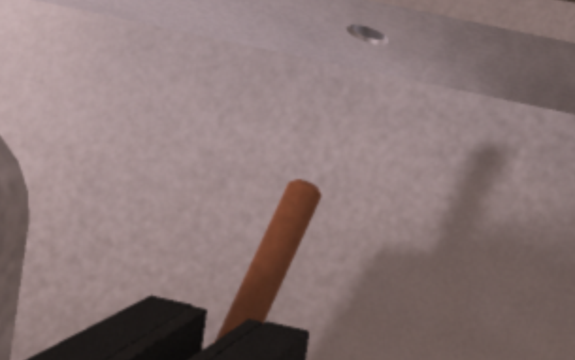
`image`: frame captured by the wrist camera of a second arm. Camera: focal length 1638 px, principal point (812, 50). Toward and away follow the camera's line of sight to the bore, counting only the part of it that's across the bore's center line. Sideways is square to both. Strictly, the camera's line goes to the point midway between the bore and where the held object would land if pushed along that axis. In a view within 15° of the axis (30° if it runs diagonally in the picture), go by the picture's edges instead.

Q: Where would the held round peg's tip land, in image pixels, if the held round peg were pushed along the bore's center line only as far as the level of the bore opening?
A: (362, 34)
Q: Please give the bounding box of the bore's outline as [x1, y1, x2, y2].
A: [350, 26, 384, 42]
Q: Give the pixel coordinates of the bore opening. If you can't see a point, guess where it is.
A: (367, 34)
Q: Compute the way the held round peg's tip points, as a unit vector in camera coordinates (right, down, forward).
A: [0.30, -0.87, 0.39]
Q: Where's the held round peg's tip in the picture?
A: (307, 184)
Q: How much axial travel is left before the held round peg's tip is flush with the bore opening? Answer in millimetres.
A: 22.1 mm
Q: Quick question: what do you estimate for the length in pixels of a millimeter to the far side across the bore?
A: 2.5
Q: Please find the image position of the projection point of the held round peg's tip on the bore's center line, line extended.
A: (312, 184)
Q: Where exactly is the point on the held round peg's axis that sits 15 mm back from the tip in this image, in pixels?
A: (258, 290)
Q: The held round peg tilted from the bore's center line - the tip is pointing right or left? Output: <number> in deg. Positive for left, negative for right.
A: -4.5
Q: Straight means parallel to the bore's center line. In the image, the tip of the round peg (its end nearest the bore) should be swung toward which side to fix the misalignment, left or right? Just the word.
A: left
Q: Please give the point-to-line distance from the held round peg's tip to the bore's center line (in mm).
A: 0.9 mm
